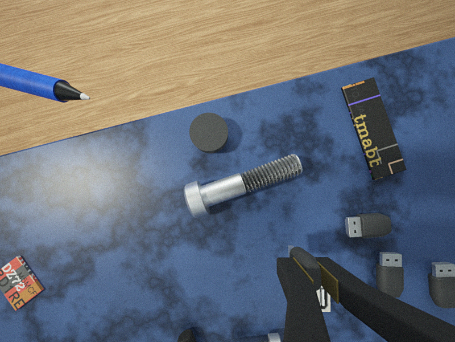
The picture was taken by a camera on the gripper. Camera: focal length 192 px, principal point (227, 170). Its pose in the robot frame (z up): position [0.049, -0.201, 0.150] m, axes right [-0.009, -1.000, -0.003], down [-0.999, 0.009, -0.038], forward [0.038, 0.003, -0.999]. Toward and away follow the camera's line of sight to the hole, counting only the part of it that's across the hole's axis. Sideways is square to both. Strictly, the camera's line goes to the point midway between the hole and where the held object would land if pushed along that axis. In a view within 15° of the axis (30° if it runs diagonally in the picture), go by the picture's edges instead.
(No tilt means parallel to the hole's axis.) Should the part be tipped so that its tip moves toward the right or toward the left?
Its tip should move toward the right.
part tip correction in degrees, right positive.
4
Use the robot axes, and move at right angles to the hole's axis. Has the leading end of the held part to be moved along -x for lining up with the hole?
yes
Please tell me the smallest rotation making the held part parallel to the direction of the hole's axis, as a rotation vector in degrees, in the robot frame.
[-1, -5, 0]
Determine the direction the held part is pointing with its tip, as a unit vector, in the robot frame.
[-0.08, 0.02, -1.00]
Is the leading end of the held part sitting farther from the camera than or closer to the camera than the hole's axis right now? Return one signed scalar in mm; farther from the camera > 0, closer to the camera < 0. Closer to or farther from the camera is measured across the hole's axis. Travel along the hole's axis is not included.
-43.6
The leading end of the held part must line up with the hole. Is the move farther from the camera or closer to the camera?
farther
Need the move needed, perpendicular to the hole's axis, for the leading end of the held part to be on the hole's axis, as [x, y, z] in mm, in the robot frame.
[-34.7, -26.4, 0.0]
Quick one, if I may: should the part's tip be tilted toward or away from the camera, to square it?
Toward
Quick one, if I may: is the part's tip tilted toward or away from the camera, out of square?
Away
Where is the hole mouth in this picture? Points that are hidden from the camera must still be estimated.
(323, 298)
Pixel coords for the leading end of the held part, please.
(292, 256)
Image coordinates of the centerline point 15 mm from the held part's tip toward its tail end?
(301, 265)
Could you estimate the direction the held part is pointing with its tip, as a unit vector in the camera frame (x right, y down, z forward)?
[-0.02, 0.12, 0.99]
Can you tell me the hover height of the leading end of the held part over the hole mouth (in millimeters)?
14.8
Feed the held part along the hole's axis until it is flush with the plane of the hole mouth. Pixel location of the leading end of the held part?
(285, 248)
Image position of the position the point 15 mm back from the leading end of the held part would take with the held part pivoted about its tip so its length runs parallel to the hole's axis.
(301, 267)
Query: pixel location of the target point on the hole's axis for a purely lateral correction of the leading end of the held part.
(335, 313)
